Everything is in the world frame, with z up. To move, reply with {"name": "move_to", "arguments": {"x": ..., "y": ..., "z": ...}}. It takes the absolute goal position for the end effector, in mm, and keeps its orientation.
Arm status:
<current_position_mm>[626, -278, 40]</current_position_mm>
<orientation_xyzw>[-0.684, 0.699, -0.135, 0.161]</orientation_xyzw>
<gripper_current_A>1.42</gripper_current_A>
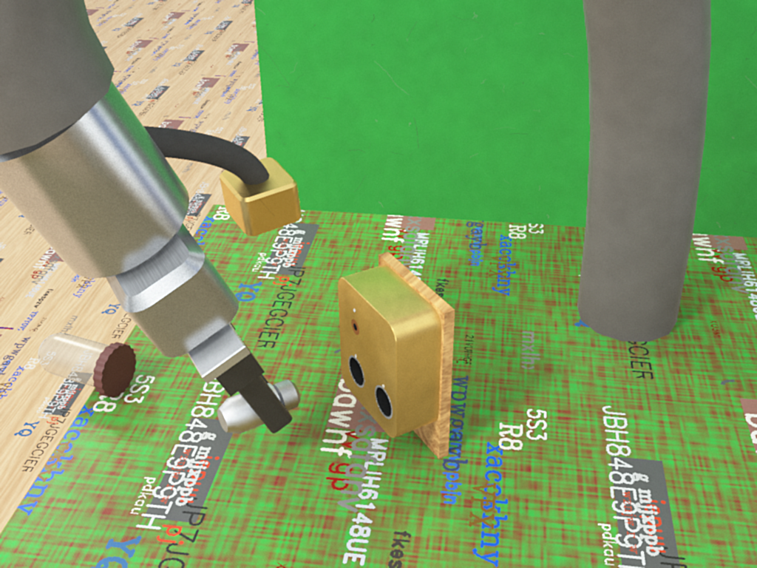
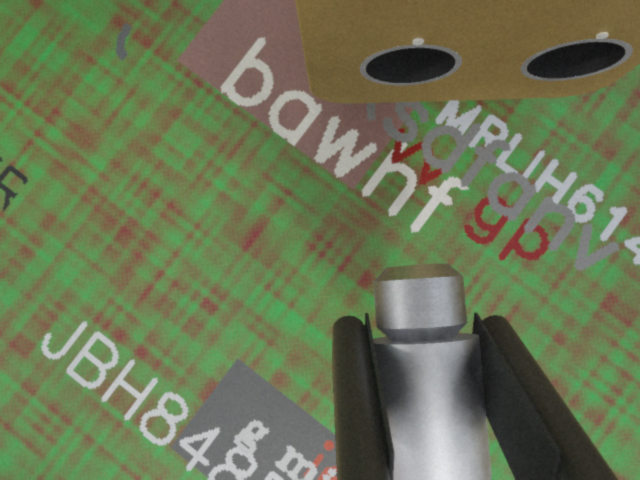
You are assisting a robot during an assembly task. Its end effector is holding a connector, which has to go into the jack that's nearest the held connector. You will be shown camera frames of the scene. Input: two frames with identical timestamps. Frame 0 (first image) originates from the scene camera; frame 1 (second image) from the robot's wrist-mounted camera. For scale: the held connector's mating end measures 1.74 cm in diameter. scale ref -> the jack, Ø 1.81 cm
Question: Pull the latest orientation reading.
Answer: [-0.684, 0.699, -0.135, 0.161]
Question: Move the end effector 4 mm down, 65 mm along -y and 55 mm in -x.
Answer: {"name": "move_to", "arguments": {"x": 571, "y": -343, "z": 36}}
